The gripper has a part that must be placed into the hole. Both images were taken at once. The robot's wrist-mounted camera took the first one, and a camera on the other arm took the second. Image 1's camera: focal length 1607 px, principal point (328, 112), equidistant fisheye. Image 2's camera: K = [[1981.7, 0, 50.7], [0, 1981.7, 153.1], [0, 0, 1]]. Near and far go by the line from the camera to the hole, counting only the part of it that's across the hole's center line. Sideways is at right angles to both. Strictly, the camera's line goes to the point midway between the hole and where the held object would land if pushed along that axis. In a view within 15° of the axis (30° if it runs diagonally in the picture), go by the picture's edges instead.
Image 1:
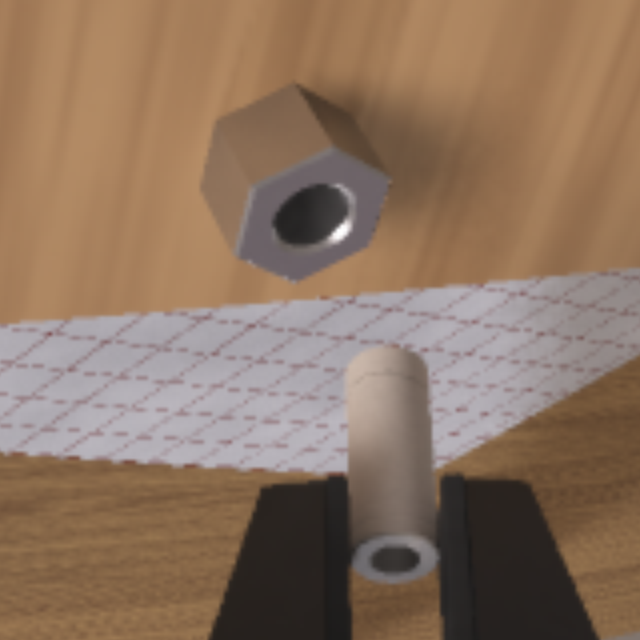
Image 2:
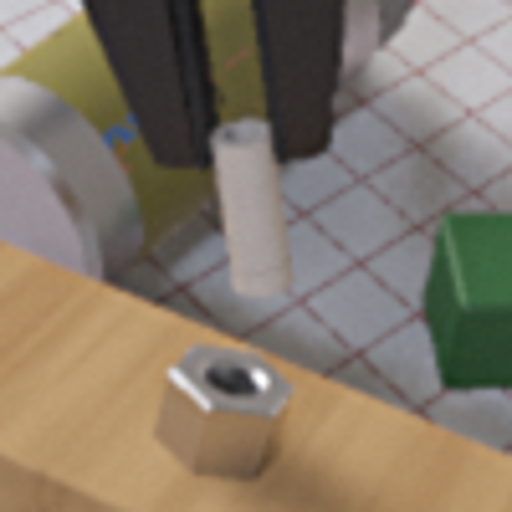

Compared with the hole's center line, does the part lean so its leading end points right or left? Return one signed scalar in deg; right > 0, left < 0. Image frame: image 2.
21

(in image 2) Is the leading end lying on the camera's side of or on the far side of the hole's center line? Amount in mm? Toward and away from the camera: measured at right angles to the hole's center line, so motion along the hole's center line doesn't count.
Camera's side, 4.4 mm

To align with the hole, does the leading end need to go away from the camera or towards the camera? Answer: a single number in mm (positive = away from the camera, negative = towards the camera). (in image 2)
4.4
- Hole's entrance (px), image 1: (314, 219)
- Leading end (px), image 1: (387, 373)
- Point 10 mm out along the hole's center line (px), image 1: (351, 285)
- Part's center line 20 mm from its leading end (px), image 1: (394, 546)
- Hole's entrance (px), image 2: (233, 377)
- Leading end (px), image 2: (263, 281)
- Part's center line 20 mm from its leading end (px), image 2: (243, 143)
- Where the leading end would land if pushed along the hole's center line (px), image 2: (231, 395)
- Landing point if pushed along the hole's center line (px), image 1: (317, 250)
